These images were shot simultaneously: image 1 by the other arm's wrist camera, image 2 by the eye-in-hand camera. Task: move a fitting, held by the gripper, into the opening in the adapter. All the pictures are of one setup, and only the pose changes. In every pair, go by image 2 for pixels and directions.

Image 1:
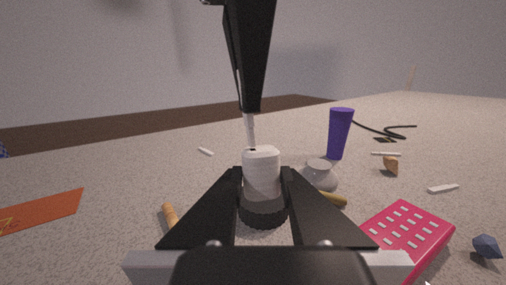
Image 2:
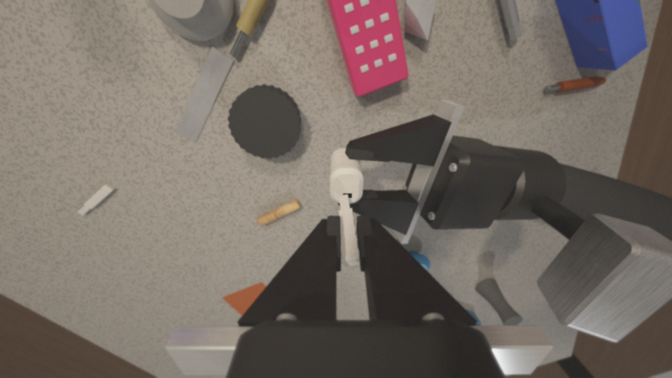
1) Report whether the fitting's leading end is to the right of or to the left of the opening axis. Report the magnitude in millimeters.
left, 2.0 mm
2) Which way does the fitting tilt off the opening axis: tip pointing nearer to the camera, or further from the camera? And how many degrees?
nearer, 5°
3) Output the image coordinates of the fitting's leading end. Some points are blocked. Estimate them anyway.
(343, 197)
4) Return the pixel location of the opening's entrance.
(347, 195)
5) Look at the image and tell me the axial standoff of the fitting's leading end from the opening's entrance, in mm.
1.5 mm

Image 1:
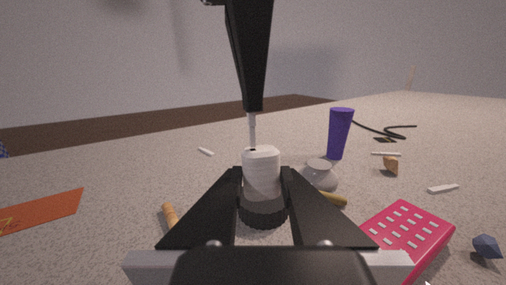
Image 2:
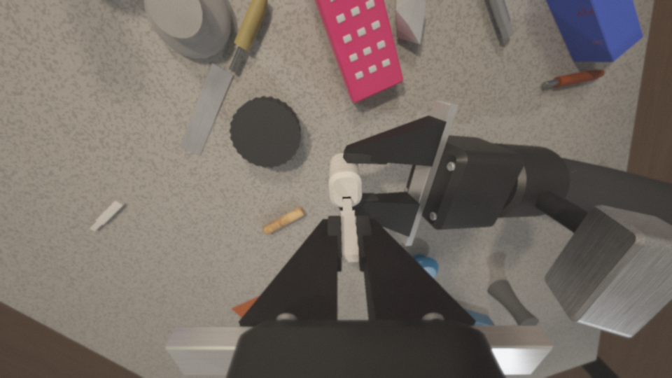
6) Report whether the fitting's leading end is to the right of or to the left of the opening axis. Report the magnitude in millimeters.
0.0 mm
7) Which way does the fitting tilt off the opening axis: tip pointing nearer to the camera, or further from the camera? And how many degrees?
0°
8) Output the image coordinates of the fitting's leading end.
(346, 200)
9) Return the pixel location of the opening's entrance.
(346, 199)
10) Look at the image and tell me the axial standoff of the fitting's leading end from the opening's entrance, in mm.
1.9 mm
